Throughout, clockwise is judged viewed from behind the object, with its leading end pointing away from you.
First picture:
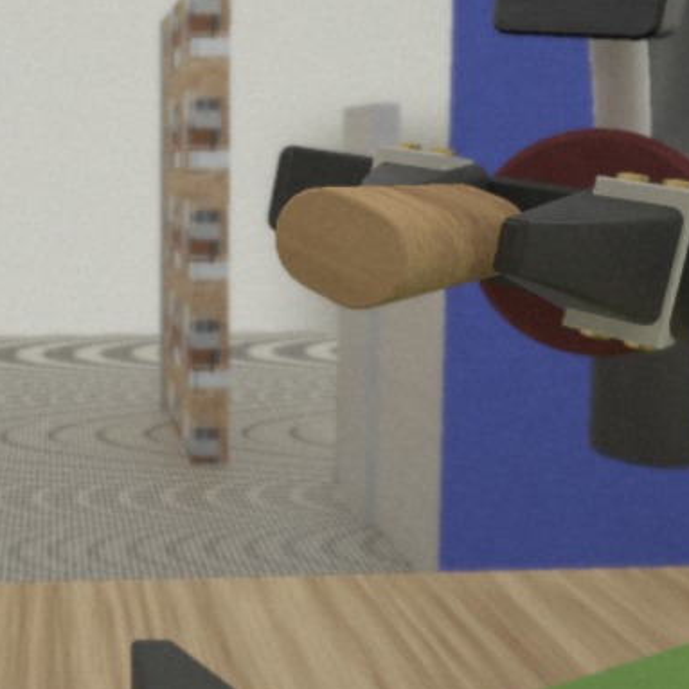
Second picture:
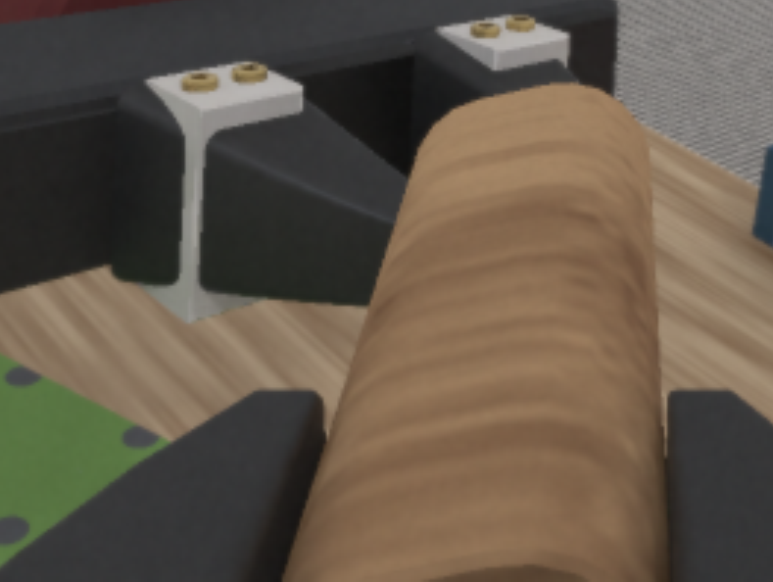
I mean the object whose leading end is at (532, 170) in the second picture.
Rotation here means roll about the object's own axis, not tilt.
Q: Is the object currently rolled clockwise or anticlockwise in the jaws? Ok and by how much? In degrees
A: Anticlockwise, 13°
